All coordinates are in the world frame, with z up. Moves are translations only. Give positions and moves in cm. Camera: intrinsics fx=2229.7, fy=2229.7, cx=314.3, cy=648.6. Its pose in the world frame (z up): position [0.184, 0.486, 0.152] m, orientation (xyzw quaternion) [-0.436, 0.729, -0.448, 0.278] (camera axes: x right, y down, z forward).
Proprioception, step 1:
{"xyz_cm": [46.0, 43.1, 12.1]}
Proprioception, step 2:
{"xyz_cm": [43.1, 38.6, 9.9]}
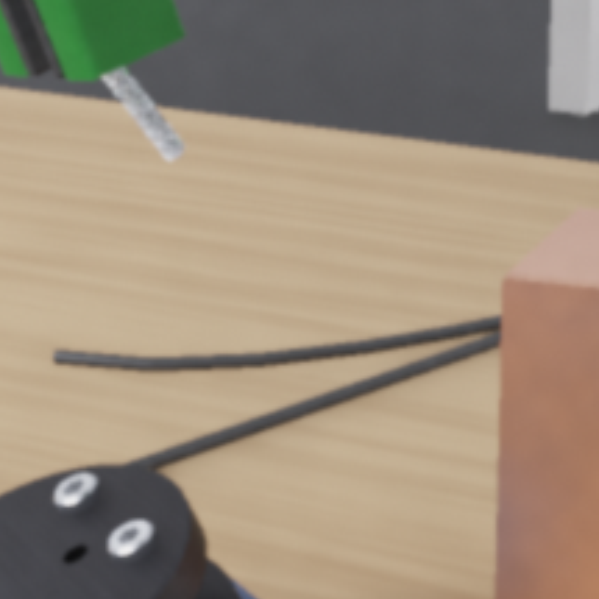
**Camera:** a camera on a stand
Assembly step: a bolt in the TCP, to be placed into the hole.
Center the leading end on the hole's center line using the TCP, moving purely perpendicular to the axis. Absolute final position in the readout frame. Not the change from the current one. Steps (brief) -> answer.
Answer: Now at [43.1, 38.6, 9.9]
Move by [-0.1, 3.3, -1.5]
x: 43.1 - 0.1 = 43.0
y: 38.6 + 3.3 = 41.9
z: 9.9 - 1.5 = 8.4
Answer: [43.0, 41.9, 8.4]
